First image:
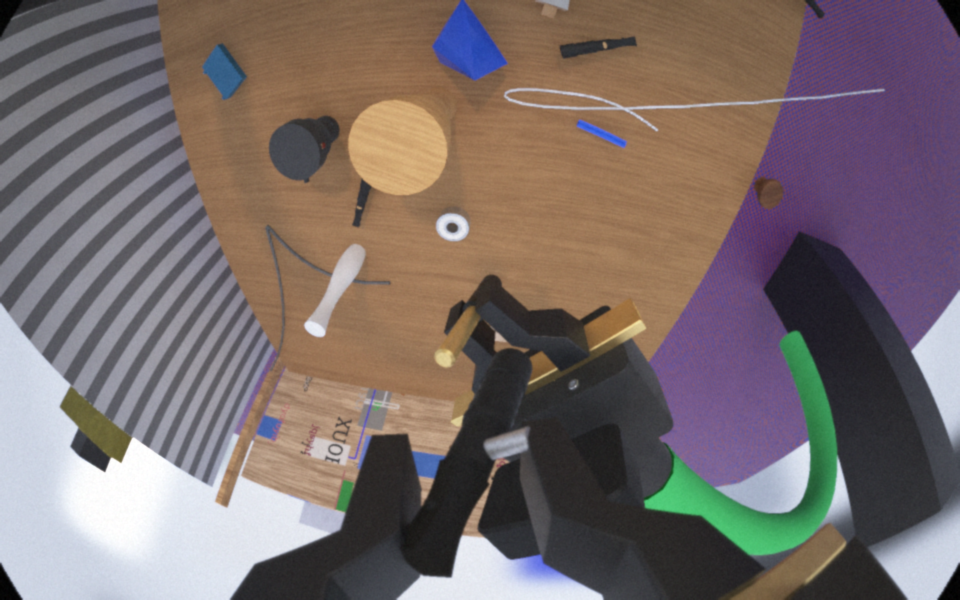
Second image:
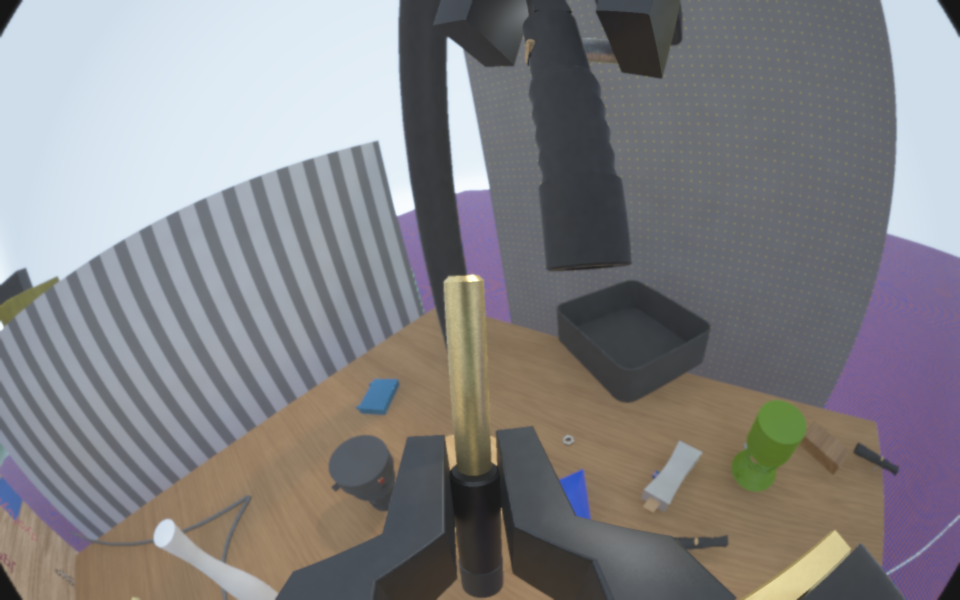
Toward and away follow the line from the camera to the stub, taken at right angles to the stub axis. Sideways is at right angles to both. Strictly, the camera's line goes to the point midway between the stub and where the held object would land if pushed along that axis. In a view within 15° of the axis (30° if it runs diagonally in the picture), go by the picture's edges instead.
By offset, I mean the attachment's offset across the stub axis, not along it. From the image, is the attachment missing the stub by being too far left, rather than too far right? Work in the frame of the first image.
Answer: No
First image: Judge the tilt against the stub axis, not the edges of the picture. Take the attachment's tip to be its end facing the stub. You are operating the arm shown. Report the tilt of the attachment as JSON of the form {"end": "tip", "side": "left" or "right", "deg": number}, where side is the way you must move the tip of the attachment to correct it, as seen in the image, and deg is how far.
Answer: {"end": "tip", "side": "left", "deg": 4}
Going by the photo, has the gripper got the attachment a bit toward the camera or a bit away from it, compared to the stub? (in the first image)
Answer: A bit toward the camera, 9.1 mm.
